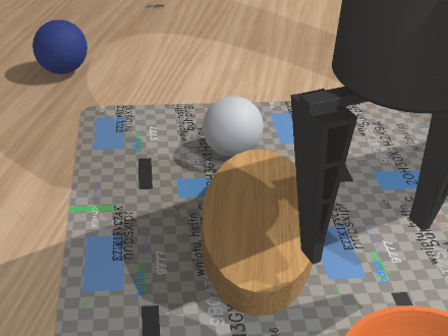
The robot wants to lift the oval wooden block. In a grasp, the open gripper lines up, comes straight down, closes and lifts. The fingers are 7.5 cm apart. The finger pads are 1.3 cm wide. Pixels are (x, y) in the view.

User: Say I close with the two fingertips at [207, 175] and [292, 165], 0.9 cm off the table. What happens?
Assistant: It slips out as the fingers close.
